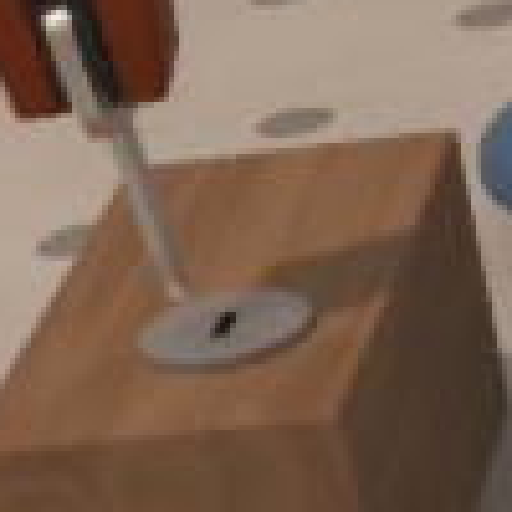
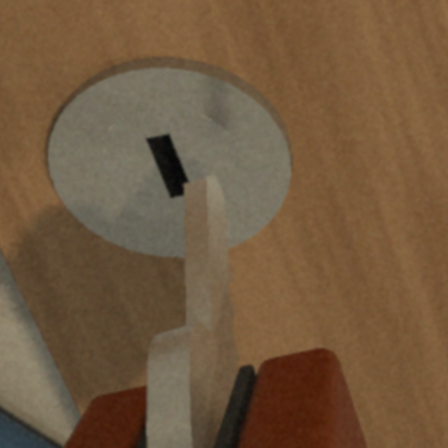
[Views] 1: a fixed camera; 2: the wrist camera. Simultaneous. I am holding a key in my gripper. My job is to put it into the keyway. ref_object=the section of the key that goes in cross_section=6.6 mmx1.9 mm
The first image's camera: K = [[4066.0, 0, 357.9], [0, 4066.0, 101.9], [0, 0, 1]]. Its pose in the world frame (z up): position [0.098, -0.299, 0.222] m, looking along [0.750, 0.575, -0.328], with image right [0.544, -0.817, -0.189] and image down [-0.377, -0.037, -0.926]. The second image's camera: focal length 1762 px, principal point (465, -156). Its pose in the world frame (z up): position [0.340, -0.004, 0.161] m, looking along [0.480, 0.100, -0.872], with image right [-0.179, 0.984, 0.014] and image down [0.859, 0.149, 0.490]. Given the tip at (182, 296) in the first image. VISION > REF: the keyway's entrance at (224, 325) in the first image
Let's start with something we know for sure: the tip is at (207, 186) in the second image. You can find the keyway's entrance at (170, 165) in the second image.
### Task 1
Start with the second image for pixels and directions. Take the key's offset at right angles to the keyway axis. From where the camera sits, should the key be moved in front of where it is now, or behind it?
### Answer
behind
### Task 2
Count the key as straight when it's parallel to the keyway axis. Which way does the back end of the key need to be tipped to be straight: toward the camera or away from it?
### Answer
The back end needs to be tipped away from the camera.
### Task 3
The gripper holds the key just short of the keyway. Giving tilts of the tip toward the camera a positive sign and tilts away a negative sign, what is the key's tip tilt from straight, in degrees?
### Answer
-3°
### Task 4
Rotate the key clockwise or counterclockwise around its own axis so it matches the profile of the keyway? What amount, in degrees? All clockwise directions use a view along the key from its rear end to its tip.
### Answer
Clockwise, 2°
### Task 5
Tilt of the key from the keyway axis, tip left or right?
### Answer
Left
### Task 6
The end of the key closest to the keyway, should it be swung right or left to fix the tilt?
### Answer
It should be swung right.
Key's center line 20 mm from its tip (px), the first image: (126, 144)
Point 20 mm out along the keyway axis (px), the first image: (190, 169)
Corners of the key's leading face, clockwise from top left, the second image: (193, 181), (214, 174), (222, 191), (201, 198)
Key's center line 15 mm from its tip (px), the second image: (212, 312)
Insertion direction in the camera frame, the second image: [-0.01, -0.49, 0.87]
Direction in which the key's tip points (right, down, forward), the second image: [-0.15, -0.47, 0.87]
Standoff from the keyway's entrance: 4.4 mm
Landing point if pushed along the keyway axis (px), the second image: (213, 152)
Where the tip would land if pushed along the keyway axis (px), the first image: (190, 330)
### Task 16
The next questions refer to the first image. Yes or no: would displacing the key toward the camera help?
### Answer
Yes
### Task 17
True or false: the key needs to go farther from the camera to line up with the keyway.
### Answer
False
